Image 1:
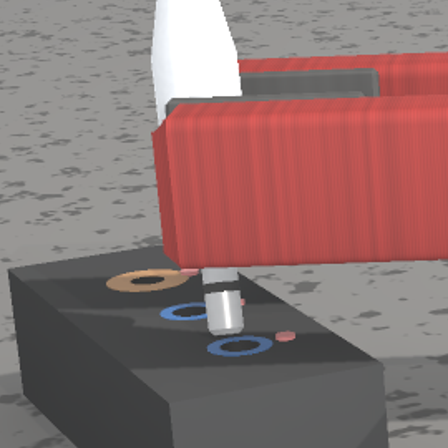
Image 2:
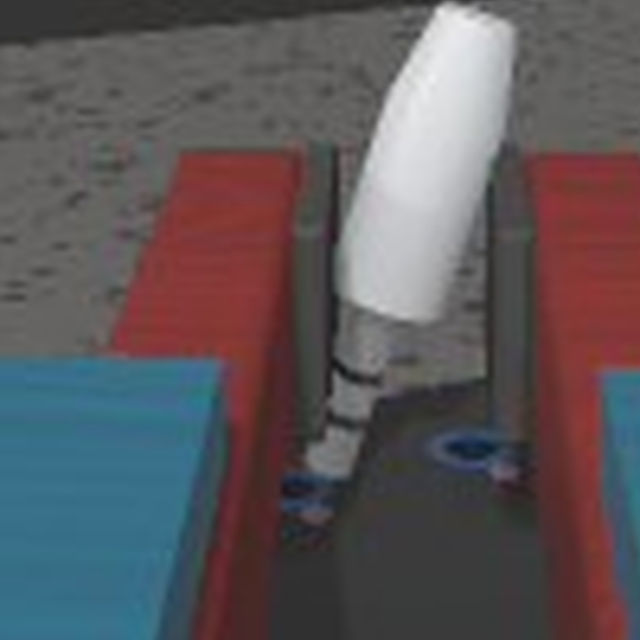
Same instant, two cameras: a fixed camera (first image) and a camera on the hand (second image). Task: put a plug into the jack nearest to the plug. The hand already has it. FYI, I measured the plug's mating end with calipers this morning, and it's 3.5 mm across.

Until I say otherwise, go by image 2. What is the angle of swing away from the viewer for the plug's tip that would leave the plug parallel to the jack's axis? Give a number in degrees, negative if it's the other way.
4
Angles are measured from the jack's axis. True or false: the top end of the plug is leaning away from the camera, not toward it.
True
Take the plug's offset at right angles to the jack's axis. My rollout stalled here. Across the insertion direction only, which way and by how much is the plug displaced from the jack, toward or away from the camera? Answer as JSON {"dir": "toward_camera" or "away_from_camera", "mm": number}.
{"dir": "away_from_camera", "mm": 2}
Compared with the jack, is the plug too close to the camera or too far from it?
Too far
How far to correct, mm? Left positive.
3 mm
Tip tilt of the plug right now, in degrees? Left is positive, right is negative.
+18°
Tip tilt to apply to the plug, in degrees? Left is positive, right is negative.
-18°
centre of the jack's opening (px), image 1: (239, 346)
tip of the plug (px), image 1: (227, 334)
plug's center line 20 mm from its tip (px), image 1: (203, 136)
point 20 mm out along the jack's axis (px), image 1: (221, 148)
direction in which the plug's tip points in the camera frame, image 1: [0.11, 0.99, 0.03]
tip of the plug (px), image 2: (324, 472)
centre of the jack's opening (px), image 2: (287, 488)
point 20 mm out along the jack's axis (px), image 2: (285, 225)
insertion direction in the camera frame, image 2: [-0.01, 0.99, 0.17]
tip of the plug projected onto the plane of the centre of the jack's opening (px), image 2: (324, 479)
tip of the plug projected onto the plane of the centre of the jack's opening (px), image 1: (227, 339)
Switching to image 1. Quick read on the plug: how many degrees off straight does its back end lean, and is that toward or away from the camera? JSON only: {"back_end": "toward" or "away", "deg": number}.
{"back_end": "away", "deg": 18}
